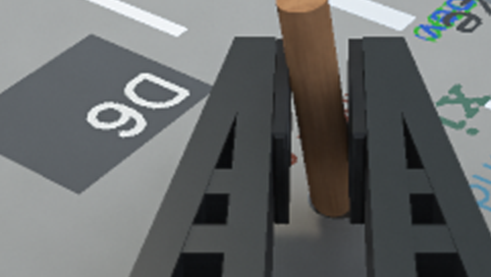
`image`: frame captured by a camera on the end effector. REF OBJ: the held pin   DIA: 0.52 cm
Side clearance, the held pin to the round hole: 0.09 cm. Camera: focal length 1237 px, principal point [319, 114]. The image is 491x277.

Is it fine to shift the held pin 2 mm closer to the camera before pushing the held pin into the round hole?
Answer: No. That move goes the wrong way. Swing the held pin's upper end 7° right, pivoting on its tip. Shift the held pin 2 mm farther from the camera. Then slide it straight in.
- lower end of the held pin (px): [335, 210]
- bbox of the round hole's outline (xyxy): [307, 178, 368, 218]
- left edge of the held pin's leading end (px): [325, 211]
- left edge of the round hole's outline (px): [307, 198]
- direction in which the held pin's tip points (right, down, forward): [0.13, 0.79, 0.61]
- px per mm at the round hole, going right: 8.8
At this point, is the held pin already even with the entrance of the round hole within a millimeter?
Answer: yes
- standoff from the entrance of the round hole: 0 mm
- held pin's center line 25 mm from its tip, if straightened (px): [337, 23]
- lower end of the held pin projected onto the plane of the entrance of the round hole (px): [335, 212]
